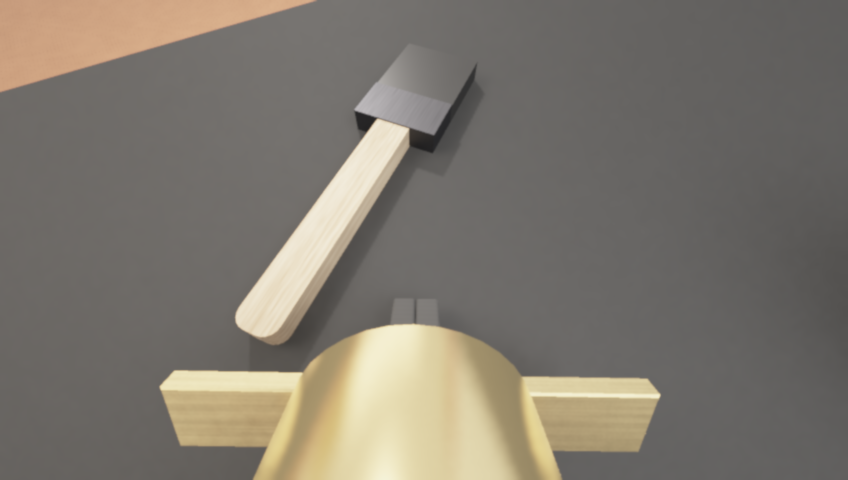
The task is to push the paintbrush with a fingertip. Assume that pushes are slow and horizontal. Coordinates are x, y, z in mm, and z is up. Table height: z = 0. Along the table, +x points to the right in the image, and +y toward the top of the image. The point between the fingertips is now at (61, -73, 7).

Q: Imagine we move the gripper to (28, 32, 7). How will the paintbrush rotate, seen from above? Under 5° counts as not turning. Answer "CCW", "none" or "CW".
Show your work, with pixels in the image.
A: The push goes from (415, 308) to (358, 121).
In the image, it goes mostly up.
The center of mass is at (390, 136).
The push's line passes left of the center of mass.
Pushing up, left of the center of mass, turns it clockwise.
Answer: CW
